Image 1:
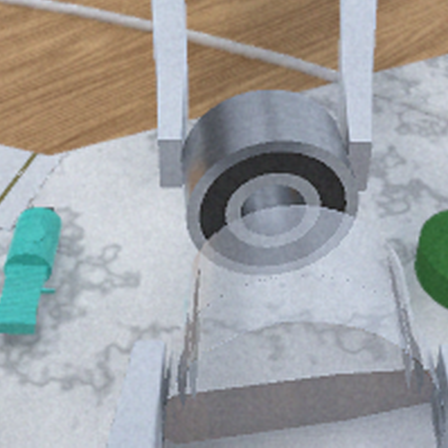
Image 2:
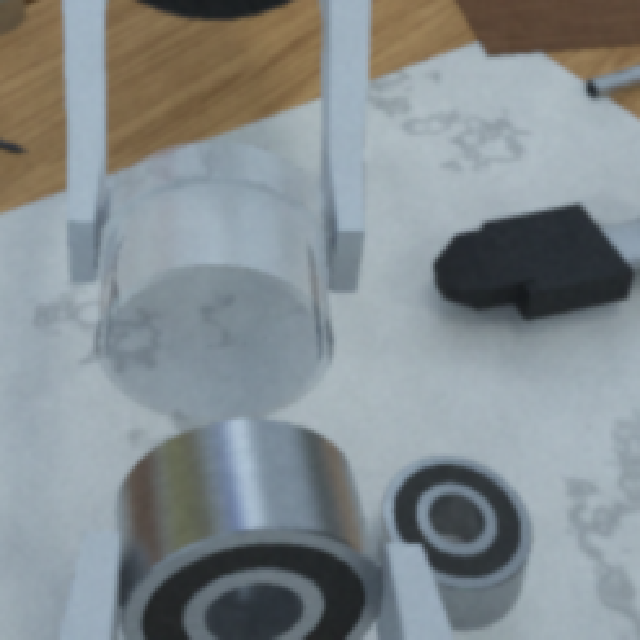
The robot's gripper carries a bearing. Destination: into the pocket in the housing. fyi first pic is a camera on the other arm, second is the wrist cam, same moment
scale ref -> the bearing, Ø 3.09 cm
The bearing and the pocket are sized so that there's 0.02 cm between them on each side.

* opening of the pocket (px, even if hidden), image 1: [295, 295]
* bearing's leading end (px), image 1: [273, 210]
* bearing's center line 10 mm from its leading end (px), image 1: [265, 172]
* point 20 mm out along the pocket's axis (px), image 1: [290, 210]
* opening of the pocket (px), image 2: [213, 348]
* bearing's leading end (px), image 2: [235, 502]
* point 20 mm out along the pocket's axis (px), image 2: [213, 473]
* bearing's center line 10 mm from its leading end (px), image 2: [247, 574]
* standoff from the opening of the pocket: 22.5 mm
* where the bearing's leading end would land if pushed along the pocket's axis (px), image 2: [233, 359]
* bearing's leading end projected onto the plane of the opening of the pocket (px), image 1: [276, 306]

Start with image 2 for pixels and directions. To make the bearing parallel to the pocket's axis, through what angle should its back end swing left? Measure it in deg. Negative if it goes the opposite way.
7.4

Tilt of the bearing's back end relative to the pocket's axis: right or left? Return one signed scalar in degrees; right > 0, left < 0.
7.4

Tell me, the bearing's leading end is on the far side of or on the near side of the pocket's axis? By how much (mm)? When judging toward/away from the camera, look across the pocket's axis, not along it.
far side, 2.3 mm

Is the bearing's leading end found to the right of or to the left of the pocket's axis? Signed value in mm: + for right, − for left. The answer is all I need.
2.8

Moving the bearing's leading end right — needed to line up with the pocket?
no

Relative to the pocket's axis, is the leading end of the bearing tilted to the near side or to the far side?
far side

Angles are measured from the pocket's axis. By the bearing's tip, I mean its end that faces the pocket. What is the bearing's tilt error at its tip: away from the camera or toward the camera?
The tip is off by 3.6° away from the camera.
